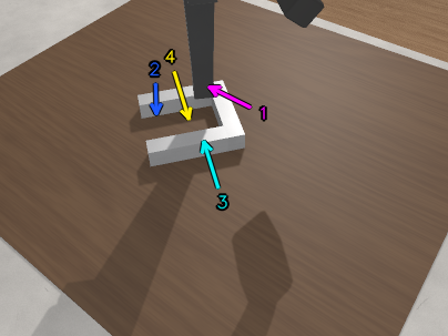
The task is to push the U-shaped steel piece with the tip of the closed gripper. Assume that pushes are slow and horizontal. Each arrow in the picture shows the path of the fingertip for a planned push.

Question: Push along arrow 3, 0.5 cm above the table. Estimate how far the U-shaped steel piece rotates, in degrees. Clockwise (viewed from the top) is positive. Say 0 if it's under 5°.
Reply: 0

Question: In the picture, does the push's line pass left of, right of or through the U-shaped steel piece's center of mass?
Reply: Through it

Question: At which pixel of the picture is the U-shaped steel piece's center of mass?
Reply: (197, 119)

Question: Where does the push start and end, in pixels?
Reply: From (218, 187) to (203, 142)
